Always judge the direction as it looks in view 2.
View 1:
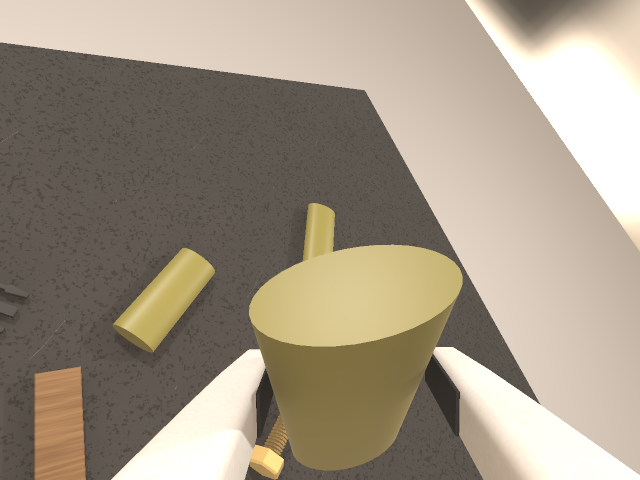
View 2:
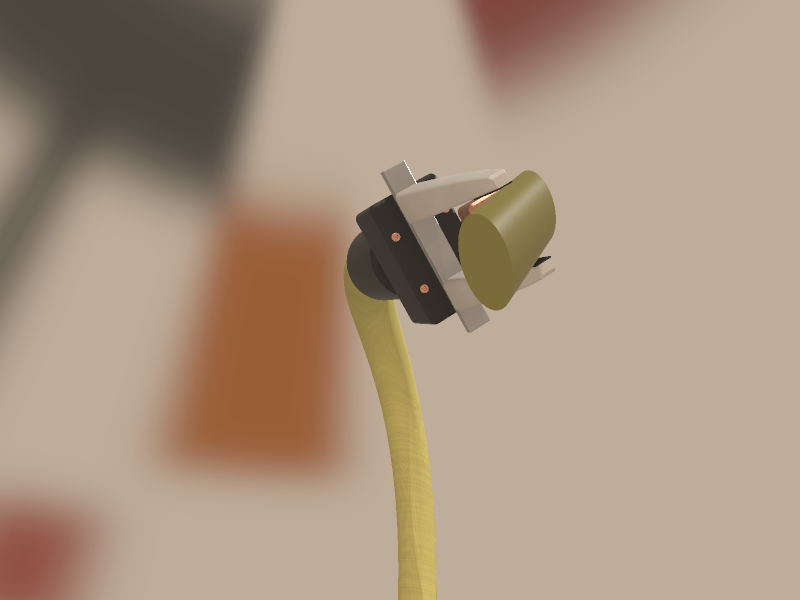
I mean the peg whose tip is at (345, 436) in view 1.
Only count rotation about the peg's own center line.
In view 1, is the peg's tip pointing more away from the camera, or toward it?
away
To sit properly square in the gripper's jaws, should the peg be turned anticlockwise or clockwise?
anticlockwise
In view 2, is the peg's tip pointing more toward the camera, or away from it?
toward
